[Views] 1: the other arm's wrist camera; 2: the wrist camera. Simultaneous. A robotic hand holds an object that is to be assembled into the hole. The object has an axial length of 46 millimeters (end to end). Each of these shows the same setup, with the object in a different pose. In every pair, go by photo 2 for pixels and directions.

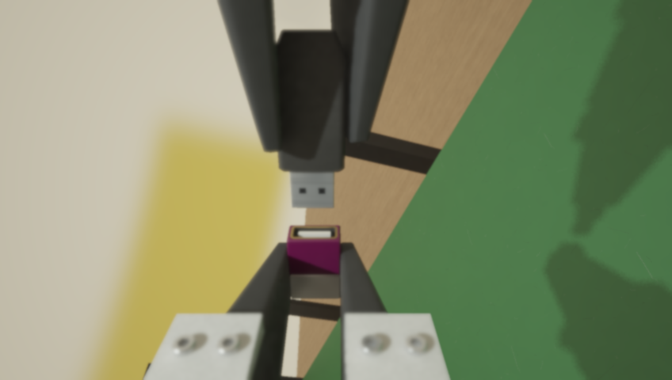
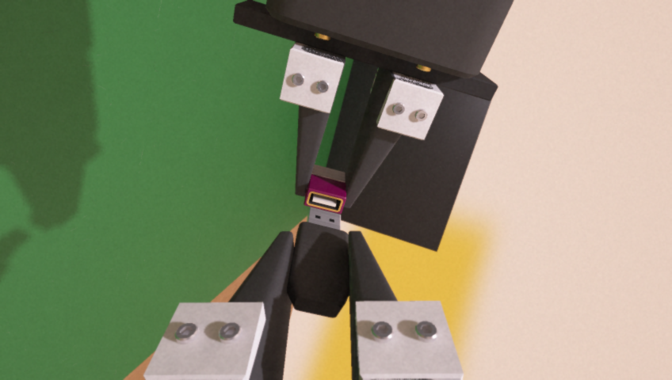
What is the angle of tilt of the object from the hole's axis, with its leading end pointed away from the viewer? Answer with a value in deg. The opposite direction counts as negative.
0

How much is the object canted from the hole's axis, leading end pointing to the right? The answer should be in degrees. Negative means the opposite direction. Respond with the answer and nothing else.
0

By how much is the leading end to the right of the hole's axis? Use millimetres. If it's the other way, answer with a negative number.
0.0

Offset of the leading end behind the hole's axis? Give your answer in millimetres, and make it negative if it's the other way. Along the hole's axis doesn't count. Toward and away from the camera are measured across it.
+0.2

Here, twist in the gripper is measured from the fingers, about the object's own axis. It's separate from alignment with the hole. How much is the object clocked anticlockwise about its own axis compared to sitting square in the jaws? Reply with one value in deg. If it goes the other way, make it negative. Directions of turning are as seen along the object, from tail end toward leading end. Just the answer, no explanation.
-17
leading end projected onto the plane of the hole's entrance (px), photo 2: (324, 202)
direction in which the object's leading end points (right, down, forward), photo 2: [0.01, -0.48, 0.88]
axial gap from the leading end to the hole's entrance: 9.7 mm

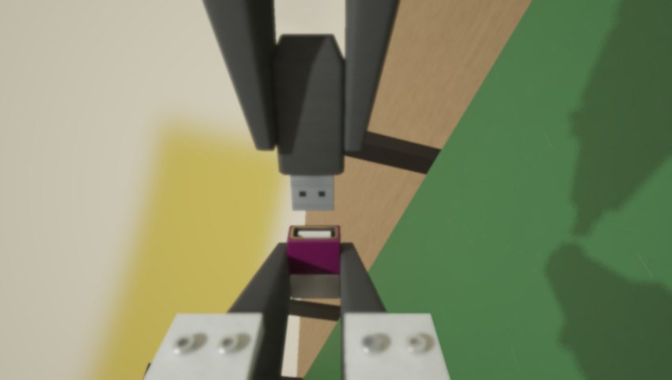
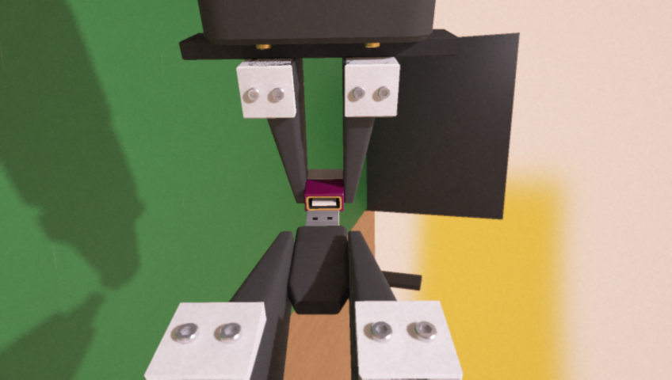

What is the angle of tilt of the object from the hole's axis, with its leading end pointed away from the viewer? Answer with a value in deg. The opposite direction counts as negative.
0

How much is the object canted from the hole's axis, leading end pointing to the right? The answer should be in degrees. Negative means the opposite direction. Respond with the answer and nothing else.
0

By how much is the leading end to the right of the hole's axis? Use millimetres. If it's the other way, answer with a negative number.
0.0

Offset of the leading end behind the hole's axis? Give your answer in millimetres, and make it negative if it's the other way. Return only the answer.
0.0

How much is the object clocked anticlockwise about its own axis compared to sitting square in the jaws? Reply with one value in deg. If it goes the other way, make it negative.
0
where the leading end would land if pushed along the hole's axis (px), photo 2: (324, 203)
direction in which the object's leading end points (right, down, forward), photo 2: [0.00, -0.48, 0.88]
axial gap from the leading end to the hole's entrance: 8.8 mm

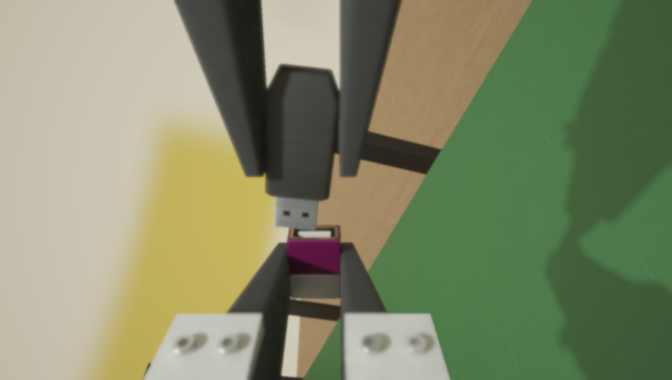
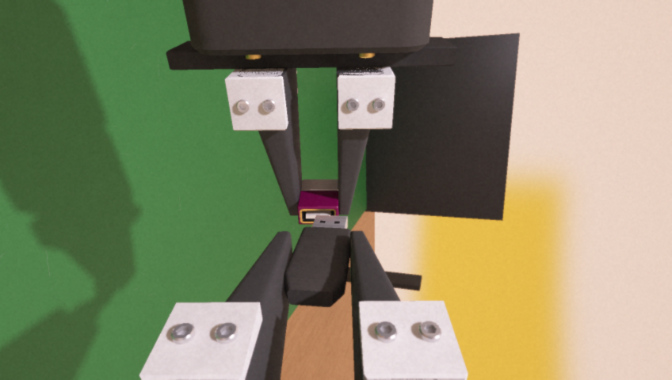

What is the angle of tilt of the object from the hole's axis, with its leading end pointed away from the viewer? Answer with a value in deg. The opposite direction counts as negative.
+6

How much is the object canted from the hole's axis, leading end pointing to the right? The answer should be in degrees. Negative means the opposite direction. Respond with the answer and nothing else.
+7

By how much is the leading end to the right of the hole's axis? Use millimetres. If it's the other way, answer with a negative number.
+5.4

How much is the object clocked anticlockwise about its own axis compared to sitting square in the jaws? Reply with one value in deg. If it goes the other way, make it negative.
0
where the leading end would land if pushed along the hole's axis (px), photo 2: (331, 216)
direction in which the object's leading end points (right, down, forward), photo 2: [0.12, -0.37, 0.92]
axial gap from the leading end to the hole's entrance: 2.8 mm

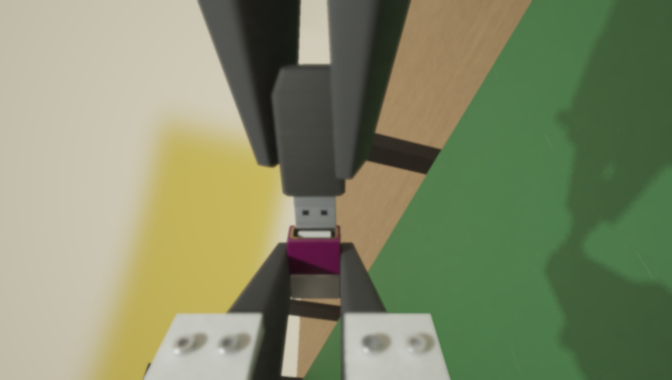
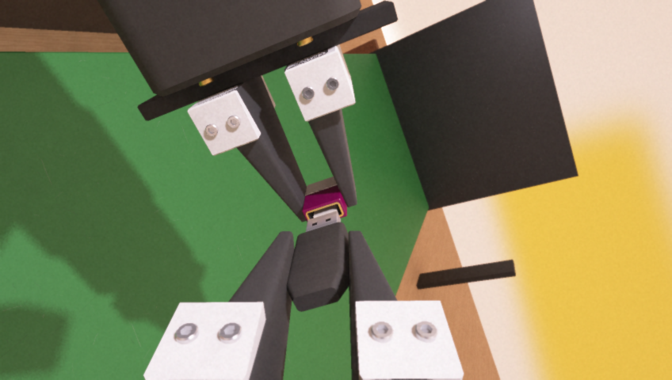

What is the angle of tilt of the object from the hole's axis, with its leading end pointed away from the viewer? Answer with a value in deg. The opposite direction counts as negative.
+3

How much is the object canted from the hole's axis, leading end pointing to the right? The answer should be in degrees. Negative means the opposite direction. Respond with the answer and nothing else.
+1

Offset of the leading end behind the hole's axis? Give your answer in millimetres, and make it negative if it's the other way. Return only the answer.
+1.5

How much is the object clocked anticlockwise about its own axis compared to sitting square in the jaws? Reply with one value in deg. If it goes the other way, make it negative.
+19
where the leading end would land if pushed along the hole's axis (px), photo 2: (324, 217)
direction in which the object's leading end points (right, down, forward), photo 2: [0.02, -0.39, 0.92]
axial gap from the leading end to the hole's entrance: 2.2 mm

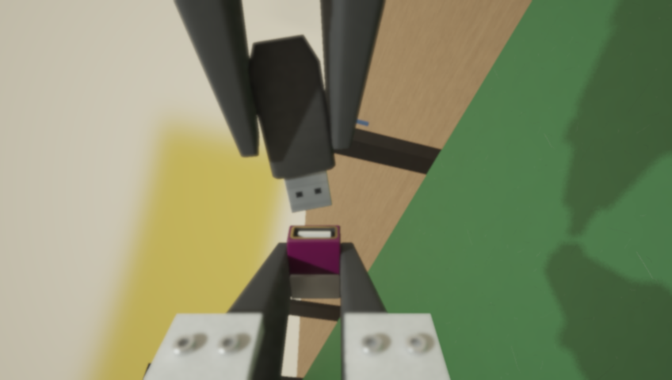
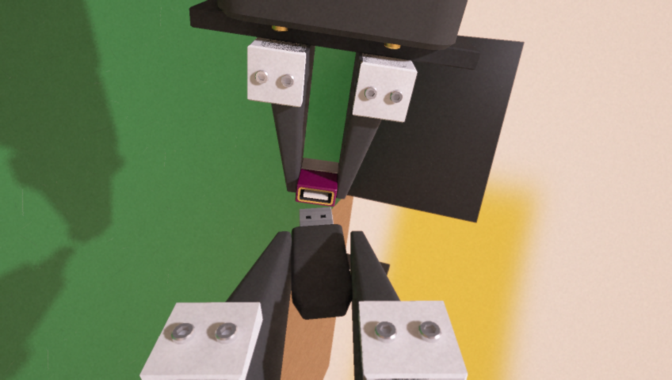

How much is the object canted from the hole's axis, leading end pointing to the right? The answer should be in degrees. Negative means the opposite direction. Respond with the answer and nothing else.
-8

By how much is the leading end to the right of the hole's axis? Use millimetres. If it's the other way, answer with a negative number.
+0.7

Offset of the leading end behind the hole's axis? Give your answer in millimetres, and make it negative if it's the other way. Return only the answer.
+2.1

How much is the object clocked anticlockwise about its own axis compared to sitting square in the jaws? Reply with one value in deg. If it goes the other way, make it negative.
0
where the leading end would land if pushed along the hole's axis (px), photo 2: (316, 200)
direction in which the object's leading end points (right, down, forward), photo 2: [-0.10, -0.54, 0.84]
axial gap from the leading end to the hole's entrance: 8.0 mm

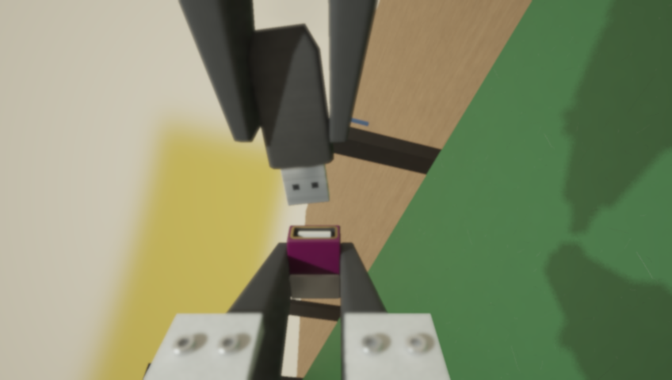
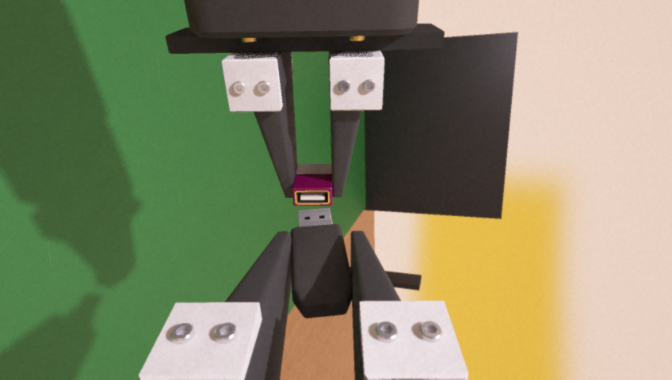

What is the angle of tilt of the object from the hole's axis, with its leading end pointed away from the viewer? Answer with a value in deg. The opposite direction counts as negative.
-1

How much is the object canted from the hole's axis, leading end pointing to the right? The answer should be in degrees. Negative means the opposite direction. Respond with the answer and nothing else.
-7

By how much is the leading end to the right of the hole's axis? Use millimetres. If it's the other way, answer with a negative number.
+1.3

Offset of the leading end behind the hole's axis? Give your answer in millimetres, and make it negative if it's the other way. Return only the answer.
+0.8

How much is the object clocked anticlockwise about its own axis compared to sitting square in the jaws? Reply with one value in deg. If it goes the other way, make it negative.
0
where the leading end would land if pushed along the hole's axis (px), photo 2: (315, 199)
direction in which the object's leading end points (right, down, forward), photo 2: [-0.12, -0.51, 0.85]
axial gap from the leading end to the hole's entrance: 10.5 mm
